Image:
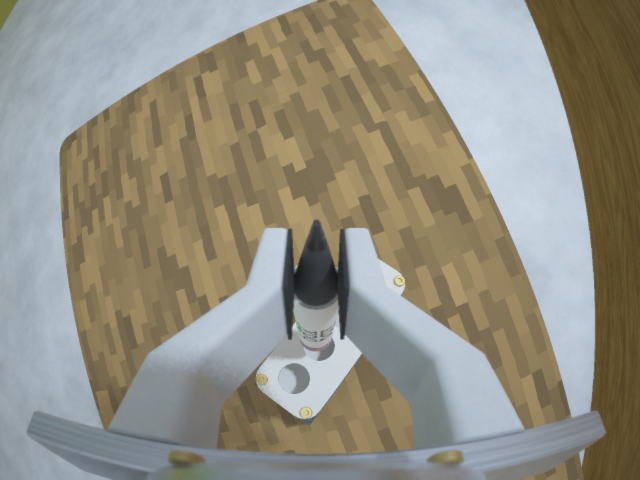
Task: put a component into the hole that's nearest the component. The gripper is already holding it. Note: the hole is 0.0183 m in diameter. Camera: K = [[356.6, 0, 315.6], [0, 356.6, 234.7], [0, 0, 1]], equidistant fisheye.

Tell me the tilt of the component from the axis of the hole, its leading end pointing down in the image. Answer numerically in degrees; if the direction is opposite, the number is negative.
1
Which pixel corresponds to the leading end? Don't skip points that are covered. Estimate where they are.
(315, 335)
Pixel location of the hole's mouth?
(319, 345)
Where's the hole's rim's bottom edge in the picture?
(319, 360)
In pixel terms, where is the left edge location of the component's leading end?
(300, 335)
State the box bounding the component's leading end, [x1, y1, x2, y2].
[300, 321, 330, 349]
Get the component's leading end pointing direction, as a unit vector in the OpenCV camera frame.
[0.00, 0.47, 0.88]
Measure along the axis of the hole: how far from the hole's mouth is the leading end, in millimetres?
Unclear from nearly end-on: roughly 11 to 33 mm. A look from the side would help.
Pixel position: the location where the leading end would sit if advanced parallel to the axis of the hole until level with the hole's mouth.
(315, 344)
